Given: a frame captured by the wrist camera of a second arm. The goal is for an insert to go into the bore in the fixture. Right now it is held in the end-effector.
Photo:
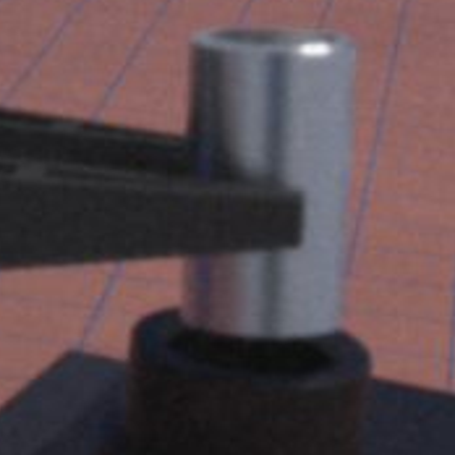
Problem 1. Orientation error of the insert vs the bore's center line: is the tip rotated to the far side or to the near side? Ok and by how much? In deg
Near side, 5°

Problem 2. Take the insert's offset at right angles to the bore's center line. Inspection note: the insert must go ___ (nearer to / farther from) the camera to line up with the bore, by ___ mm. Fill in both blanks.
Farther from, 6 mm

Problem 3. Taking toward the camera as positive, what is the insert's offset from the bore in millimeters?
6 mm

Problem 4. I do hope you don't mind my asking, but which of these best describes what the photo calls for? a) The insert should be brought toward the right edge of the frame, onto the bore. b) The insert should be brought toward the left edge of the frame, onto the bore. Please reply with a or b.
b

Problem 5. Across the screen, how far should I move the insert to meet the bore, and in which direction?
1 mm to the left
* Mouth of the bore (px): [251, 341]
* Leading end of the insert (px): [263, 317]
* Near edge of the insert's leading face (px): [260, 336]
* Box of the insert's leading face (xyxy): [181, 299, 345, 336]
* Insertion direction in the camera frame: [-0.11, 0.96, 0.24]
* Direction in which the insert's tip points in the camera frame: [-0.03, 0.99, 0.15]
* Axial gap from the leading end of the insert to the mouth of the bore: 5 mm
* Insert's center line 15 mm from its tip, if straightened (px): [280, 176]
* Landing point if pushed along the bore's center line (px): [258, 360]
